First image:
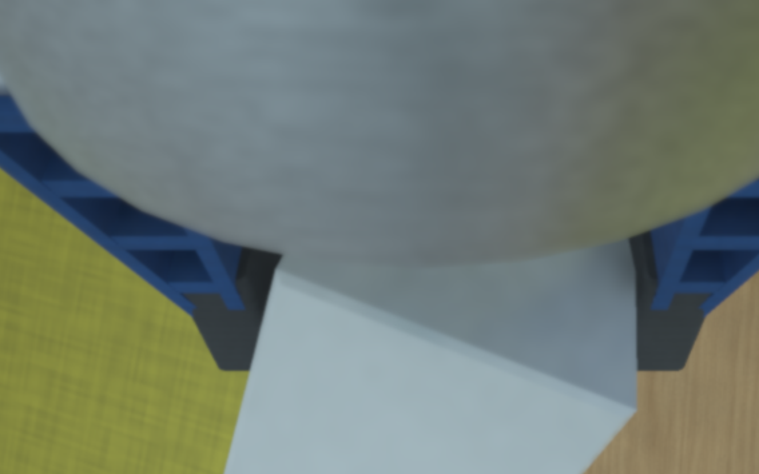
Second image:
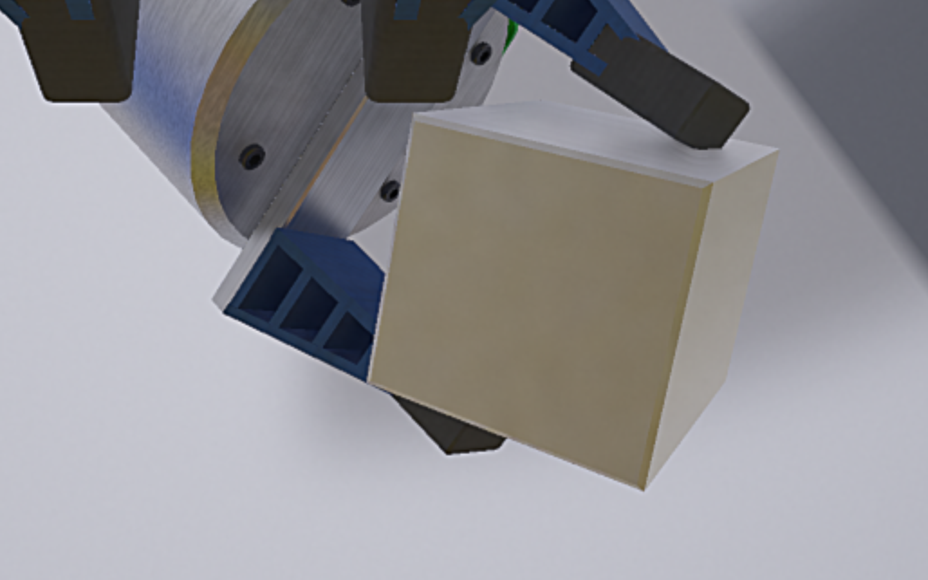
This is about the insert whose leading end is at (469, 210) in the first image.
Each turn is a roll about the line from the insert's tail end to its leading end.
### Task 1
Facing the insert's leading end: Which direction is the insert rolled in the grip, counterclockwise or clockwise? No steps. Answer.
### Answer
Counterclockwise
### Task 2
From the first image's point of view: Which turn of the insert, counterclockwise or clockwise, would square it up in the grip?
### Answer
Counterclockwise
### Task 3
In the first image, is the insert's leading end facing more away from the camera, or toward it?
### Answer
Away
